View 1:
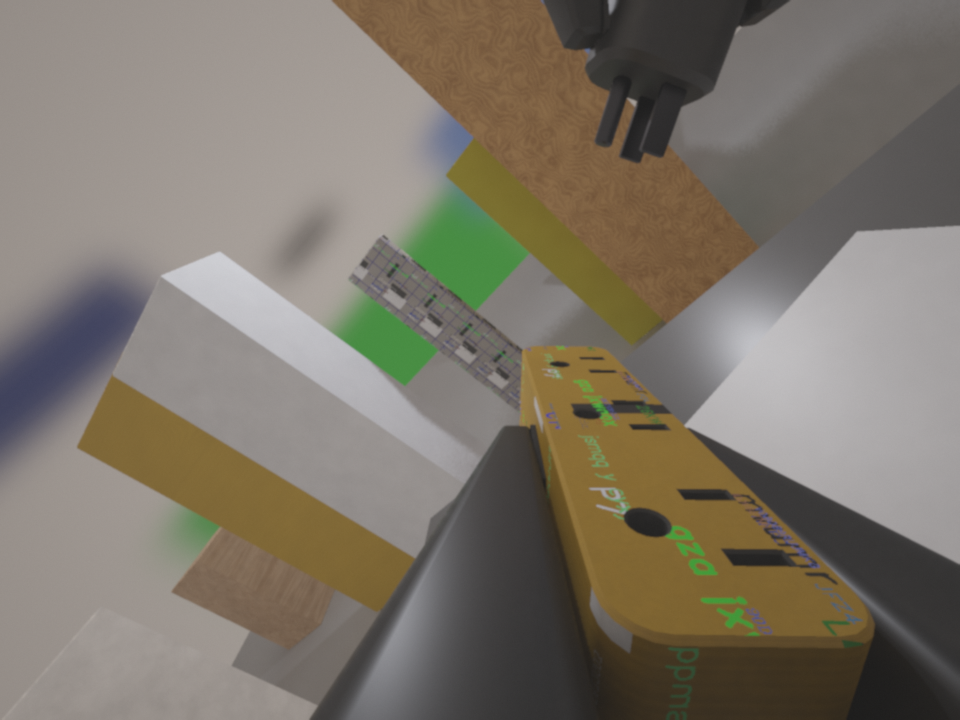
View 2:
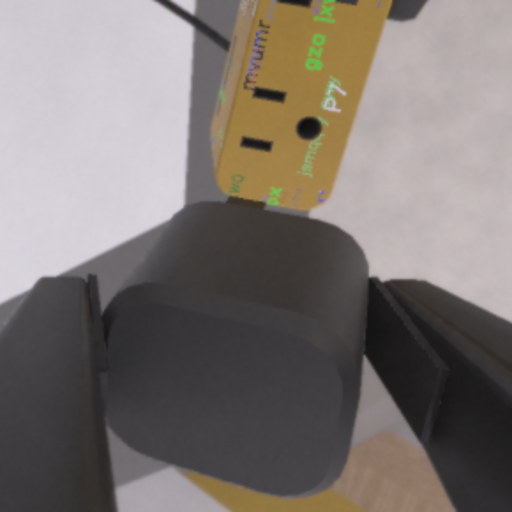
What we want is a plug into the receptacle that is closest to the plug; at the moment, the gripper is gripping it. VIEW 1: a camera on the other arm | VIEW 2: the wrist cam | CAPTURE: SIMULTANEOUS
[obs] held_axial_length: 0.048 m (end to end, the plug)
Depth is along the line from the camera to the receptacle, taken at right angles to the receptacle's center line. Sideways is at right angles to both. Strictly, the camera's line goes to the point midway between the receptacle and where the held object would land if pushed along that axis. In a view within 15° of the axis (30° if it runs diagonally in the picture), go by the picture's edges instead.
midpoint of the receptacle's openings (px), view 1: [579, 364]
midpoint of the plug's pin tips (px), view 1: [622, 152]
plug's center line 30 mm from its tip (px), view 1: [664, 24]
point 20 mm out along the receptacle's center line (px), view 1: [584, 296]
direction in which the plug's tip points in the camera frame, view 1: [-0.26, 0.93, 0.27]
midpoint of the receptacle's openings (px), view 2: [284, 123]
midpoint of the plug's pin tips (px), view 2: [273, 241]
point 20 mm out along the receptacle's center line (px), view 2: [296, 152]
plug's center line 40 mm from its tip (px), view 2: [227, 364]
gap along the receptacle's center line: 58.1 mm
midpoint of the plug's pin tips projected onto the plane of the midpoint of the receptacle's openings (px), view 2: [246, 132]
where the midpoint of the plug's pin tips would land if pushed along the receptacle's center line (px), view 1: [603, 360]
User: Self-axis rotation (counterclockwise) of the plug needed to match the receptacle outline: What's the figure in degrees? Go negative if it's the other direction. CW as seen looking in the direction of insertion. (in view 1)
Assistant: -7.0
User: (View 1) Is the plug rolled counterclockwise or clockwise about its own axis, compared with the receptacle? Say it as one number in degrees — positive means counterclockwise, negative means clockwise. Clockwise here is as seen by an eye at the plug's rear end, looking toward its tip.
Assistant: 7.0
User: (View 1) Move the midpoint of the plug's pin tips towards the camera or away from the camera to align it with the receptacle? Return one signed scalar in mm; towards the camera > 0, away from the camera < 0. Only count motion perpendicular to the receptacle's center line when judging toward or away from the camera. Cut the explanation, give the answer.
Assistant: 5.9
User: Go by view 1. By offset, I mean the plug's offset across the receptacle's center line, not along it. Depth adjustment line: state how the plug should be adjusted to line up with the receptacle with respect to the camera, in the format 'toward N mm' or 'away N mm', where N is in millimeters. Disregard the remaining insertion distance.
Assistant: toward 5.9 mm
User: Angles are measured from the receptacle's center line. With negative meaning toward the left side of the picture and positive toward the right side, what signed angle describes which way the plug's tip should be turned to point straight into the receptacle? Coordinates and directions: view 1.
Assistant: +14.4°
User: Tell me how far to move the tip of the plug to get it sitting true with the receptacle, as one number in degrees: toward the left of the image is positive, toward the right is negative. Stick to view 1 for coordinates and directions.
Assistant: -14.4°
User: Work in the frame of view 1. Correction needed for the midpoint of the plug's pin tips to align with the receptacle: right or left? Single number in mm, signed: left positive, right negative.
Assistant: 6.8
